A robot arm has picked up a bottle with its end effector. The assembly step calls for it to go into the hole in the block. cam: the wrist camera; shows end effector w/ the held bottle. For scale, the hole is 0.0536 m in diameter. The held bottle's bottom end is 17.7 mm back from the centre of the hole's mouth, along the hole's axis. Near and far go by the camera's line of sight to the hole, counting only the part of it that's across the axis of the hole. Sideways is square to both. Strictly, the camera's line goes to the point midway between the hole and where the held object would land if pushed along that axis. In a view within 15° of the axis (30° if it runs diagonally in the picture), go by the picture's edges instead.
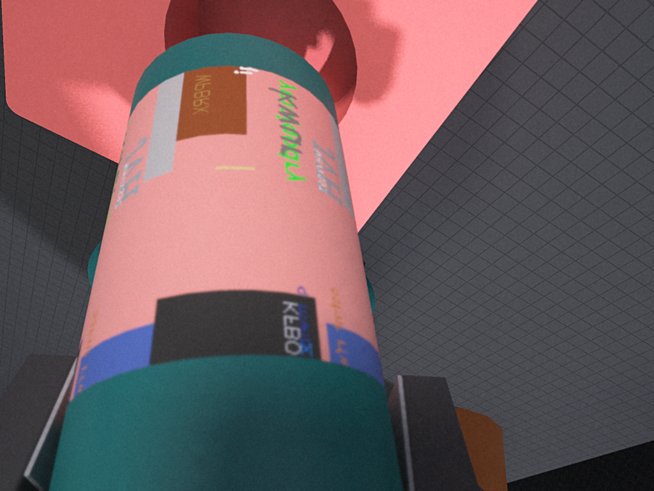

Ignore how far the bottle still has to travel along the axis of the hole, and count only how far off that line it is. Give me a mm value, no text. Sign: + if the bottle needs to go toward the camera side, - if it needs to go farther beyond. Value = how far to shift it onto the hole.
6.0

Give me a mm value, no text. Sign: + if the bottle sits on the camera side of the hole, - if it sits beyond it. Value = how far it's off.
-6.0

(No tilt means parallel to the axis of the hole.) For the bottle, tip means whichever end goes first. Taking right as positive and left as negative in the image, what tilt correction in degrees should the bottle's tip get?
20°

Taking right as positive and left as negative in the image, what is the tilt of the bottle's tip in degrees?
-20°

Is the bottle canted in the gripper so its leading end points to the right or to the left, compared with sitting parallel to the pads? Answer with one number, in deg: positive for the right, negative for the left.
-8
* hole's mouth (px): [259, 66]
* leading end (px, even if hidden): [238, 121]
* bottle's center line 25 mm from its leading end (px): [237, 195]
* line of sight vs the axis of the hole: 29 deg
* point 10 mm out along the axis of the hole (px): [247, 82]
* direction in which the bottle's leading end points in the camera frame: [-0.10, -0.81, 0.58]
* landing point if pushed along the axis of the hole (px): [258, 90]
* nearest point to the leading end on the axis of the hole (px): [238, 96]
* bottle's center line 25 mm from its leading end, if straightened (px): [201, 178]
